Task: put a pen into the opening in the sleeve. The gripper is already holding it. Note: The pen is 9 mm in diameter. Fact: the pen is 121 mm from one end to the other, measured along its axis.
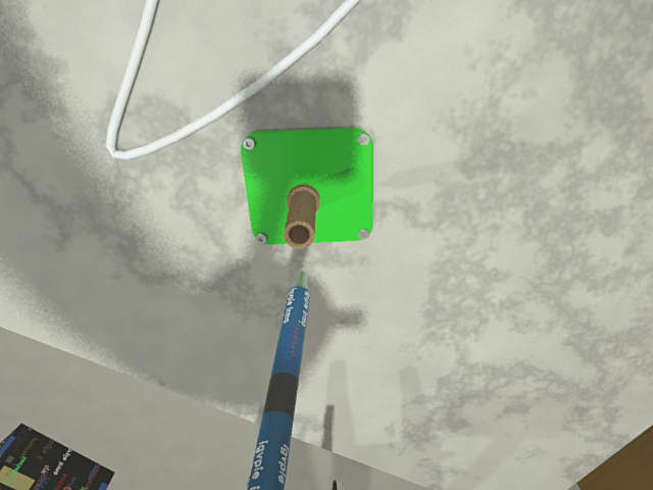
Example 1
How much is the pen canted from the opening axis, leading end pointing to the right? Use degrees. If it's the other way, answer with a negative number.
3
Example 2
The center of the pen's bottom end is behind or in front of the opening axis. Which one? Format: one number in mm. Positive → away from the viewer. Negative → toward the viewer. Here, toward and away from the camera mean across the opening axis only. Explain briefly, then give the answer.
Leading end at (303, 267), opening at (299, 235)
Gap along the axis ≈ 16.6 mm
Pushed straight in, it lands at (305, 249)
Its miss has a component of 13.4 px away from the viewer
Scale that way ≈ 1.91 px/mm
Offset = 13.4 / 1.91 = 7.0 mm
Answer: 7.0
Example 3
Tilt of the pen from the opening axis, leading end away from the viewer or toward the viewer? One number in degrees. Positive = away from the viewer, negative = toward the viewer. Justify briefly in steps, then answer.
If it were straight, the pen would be seen about 30° from end-on
It's seen about 36° from end-on
Its rear end leans 36 - 30 = 6° away from the viewer, so its leading end points toward the viewer
Answer: -6
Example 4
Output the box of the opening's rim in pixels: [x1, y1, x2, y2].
[288, 225, 309, 245]
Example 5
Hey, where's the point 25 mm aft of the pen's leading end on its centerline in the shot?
(297, 304)
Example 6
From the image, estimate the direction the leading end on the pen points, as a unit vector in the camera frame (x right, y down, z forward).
[0.02, -0.54, 0.84]
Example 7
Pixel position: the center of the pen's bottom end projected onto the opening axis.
(297, 252)
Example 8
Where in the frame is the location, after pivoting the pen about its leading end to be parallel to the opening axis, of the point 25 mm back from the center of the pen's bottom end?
(300, 299)
